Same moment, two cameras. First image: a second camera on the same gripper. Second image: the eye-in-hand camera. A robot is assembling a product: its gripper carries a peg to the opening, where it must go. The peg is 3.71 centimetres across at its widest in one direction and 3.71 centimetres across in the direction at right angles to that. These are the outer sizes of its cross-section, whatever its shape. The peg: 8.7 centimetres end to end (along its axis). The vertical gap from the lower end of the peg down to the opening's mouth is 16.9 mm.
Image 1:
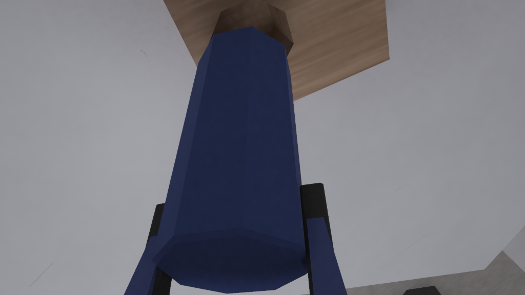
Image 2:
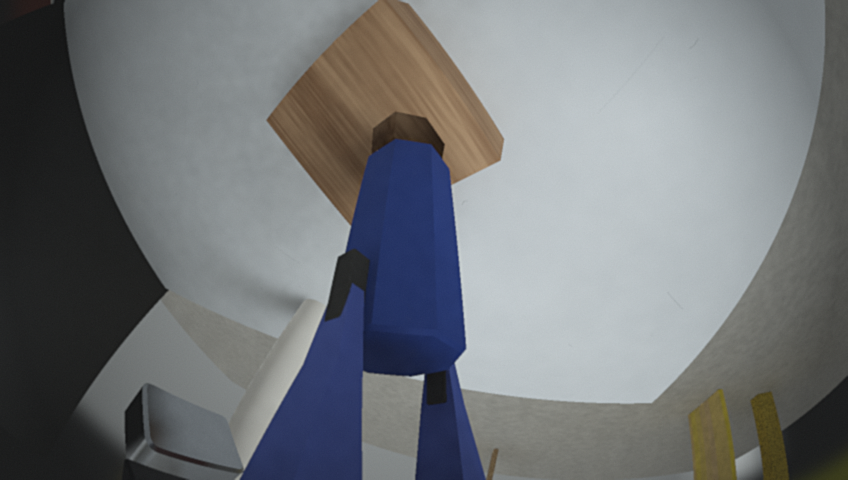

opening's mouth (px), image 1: [252, 44]
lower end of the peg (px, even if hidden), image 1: [245, 67]
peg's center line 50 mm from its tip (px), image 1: [240, 156]
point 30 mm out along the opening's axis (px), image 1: [269, 68]
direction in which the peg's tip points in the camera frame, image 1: [0.00, -0.74, 0.68]
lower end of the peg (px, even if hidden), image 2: [406, 174]
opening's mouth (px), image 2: [406, 149]
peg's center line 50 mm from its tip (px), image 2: [401, 257]
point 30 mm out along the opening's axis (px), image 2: [383, 173]
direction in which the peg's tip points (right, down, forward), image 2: [0.00, -0.74, 0.68]
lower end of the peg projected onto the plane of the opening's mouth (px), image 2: [417, 160]
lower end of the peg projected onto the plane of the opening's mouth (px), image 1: [237, 54]
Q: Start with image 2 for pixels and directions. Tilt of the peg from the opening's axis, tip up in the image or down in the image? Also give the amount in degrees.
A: up, 10°
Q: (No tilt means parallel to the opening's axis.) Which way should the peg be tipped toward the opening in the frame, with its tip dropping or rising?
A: dropping
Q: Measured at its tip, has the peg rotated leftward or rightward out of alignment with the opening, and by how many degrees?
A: Leftward, 16°
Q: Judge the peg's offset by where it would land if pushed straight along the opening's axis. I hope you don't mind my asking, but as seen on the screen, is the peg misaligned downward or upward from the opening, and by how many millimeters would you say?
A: Downward, 6 mm
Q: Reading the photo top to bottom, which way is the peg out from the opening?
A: Toward the bottom
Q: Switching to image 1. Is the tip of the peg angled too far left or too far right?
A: Too far right
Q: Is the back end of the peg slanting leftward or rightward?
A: It slants leftward.
